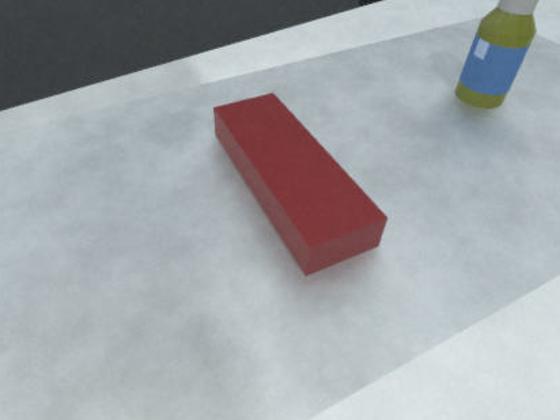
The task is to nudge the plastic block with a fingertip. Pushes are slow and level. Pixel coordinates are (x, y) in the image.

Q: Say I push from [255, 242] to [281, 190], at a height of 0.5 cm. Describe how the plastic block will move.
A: It slides, and turns counterclockwise by about 15° (seen from above).
